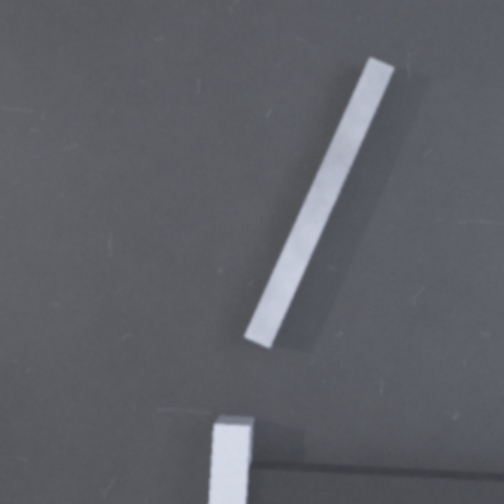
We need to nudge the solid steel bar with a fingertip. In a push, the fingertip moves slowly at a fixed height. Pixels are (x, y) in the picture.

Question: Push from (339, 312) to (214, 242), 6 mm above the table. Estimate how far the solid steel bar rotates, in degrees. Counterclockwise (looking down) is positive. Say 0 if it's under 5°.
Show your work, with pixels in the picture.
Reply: In the picture, it goes mostly left.
The center of mass is at (320, 201).
The push's line passes below the center of mass.
Pushing left, below the center of mass, turns it clockwise.
Answer: -33
